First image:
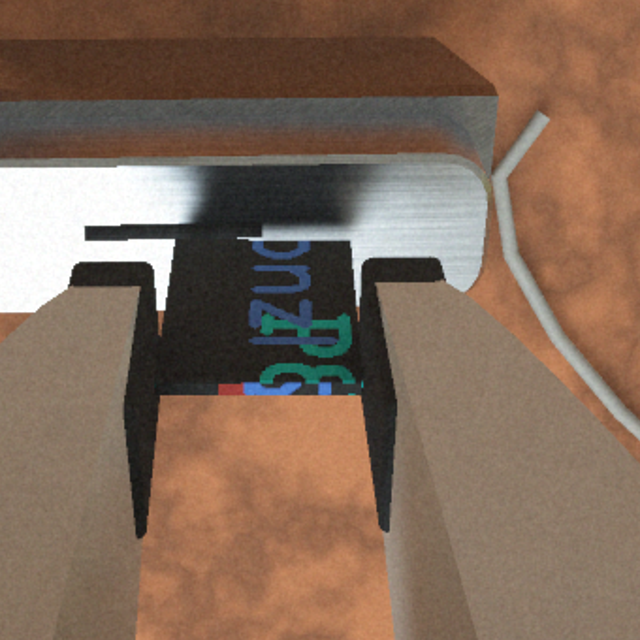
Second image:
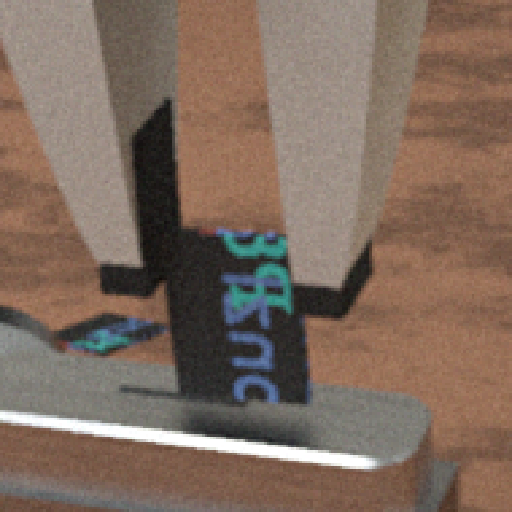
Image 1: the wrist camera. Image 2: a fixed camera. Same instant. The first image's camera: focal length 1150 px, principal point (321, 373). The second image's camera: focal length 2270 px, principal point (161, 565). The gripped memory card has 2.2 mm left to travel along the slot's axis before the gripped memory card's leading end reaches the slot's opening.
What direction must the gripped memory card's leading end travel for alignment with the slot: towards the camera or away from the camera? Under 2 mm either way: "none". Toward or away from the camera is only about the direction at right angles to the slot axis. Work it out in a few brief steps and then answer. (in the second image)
The second image: leading end at (245, 396), slot at (182, 396)
The first image: leading end at (263, 245), slot at (173, 231)
Let g be the gap along the axis, d the offset away from the second image's camera, and s the offset to the right in the second image
s ≈ 11.0 mm
In the second image it looks -1.0 mm out along the axis: 0.86 g + 0.5 d - 0.01 s = -1.0
In the first image it looks 0.4 mm out along the axis: 0.47 g - 0.76 d - 0.45 s = 0.4
Solving: g = 2.2 mm, d = -5.6 mm
Answer: Away
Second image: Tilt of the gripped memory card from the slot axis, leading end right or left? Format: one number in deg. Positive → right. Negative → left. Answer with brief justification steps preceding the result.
Leading end at (245, 396)
30 mm back along its center line: (227, 243)
If it were straight, that would be at (234, 240)
The difference has a component of 7.4 px left
At about 6.04 px/mm, that's 7.4 / 6.04 = 1.2 mm
Its back end leans asin(1.2 / 30) = 2° that way, so its leading end points right
Answer: 2
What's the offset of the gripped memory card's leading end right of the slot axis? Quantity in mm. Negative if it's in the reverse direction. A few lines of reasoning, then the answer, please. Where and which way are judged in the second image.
Leading end at (245, 396), slot at (182, 396)
Gap along the axis ≈ 2.2 mm
Pushed straight in, it lands at (245, 407)
Its miss has a component of 62.7 px right
Scale that way ≈ 5.72 px/mm
Offset = 62.7 / 5.72 = 11.0 mm
Answer: 11.0
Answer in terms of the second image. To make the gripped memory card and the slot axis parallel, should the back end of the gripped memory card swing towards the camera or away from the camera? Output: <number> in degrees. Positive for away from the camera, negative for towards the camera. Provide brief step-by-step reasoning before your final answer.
If it were straight, the gripped memory card would be seen about 60° from end-on
It's seen about 58° from end-on
Its back end leans 60 - 58 = 2° towards the camera, so its leading end points away from the camera
Answer: 2
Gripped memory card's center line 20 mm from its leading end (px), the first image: (260, 329)
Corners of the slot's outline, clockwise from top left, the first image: (83, 225), (261, 222), (262, 238), (85, 241)
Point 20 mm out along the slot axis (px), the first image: (165, 308)
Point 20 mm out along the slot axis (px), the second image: (173, 295)
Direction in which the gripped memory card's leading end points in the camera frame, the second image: [0.12, 0.80, 0.58]
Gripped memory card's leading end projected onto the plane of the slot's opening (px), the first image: (262, 237)
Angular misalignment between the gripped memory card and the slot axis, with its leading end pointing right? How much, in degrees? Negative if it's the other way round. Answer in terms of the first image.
1
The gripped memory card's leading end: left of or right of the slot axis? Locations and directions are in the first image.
Right
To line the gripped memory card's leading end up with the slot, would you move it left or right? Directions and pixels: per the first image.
Left
